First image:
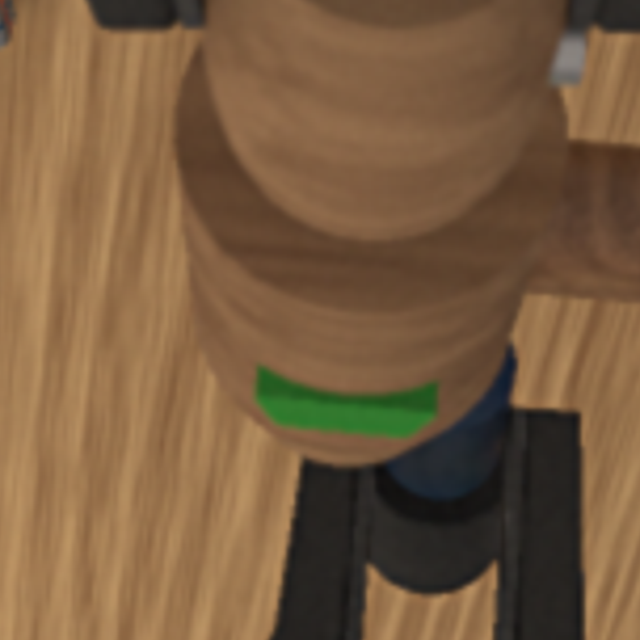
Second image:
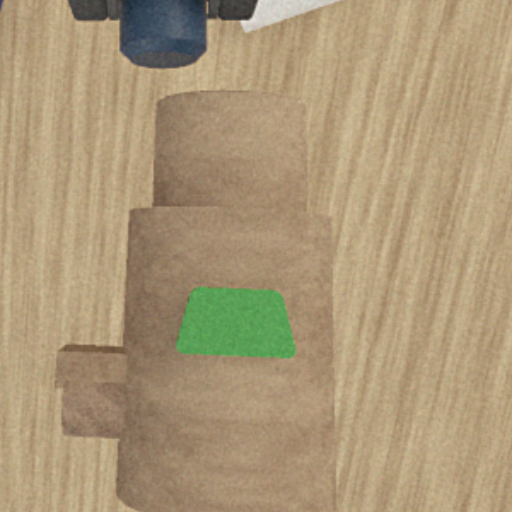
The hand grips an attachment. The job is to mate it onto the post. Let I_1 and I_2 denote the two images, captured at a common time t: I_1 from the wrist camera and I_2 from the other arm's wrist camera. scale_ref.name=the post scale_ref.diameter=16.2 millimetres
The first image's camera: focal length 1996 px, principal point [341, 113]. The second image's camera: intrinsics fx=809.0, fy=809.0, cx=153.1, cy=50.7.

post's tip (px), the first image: [450, 358]
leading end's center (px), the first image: [348, 353]
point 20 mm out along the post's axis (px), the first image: [457, 301]
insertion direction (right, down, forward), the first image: [0.01, 0.42, 0.91]
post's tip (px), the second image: [163, 60]
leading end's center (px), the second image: [230, 105]
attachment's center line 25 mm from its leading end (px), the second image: [228, 252]
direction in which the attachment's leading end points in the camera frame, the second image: [0.04, -0.97, 0.26]
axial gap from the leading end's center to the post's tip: 9 mm
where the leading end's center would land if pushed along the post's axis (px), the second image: [229, 55]
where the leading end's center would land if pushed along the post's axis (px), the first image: [348, 377]

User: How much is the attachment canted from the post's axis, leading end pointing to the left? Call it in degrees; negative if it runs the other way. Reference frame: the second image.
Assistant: -2

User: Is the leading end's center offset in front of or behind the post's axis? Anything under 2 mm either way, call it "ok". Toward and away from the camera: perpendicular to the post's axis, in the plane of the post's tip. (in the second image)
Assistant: in front

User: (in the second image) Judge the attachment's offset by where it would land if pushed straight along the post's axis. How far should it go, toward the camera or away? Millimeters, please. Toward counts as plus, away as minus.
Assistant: -3 mm

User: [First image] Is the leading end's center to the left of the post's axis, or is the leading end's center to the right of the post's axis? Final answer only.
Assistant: left
